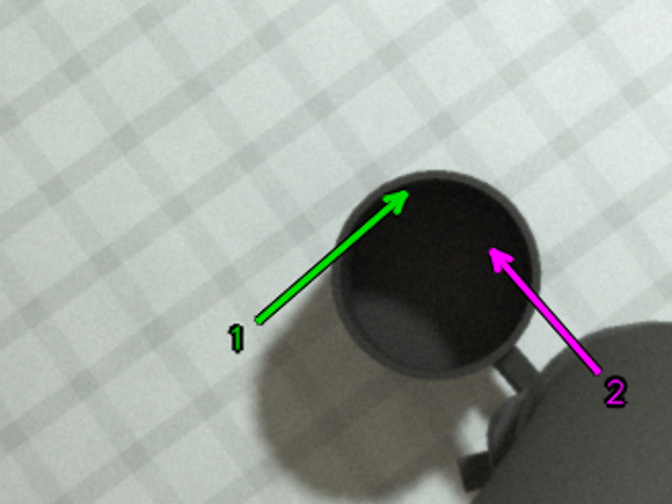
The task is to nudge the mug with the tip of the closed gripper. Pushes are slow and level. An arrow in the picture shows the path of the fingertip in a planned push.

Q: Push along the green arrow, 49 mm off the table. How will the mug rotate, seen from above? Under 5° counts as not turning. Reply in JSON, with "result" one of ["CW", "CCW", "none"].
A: {"result": "CW"}
